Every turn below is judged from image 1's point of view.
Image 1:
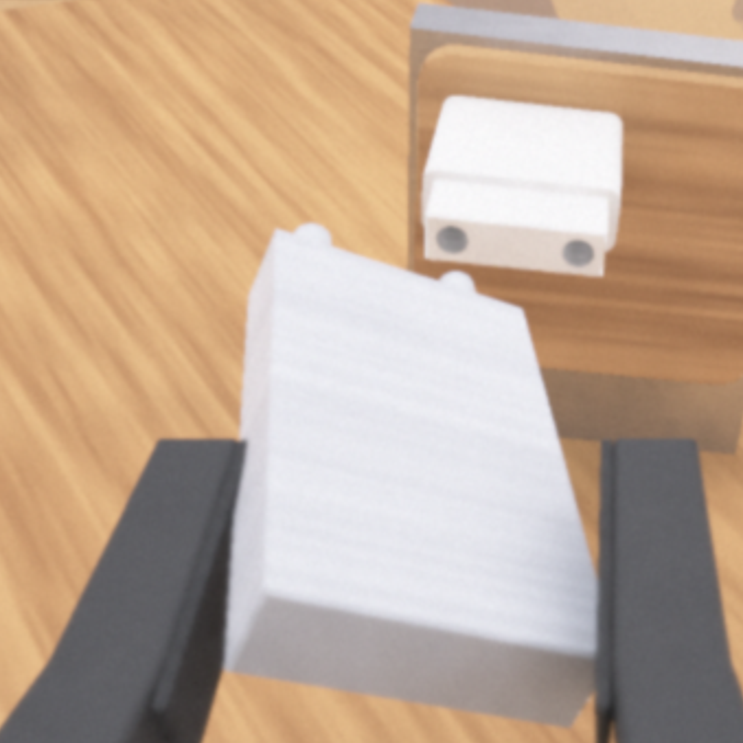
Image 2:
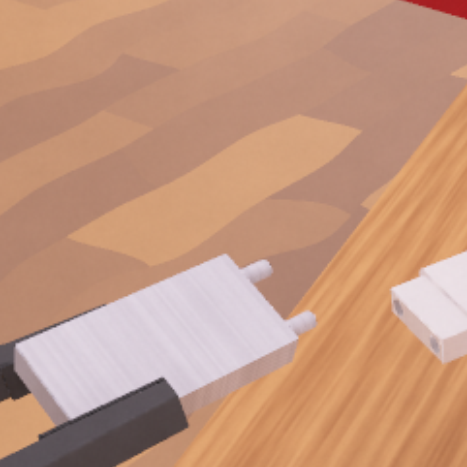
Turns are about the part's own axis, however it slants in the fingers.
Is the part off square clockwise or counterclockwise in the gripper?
clockwise
